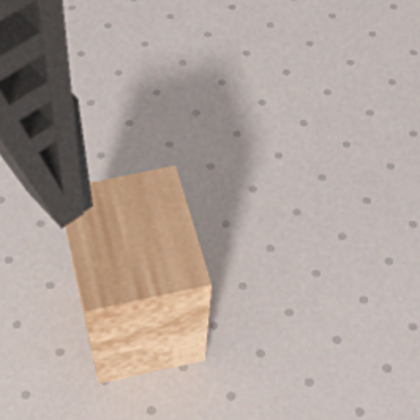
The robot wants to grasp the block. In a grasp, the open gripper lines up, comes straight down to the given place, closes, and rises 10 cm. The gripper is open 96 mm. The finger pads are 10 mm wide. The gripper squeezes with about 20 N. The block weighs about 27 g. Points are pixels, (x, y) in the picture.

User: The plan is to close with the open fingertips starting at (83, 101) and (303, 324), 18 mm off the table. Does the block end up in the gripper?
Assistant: No
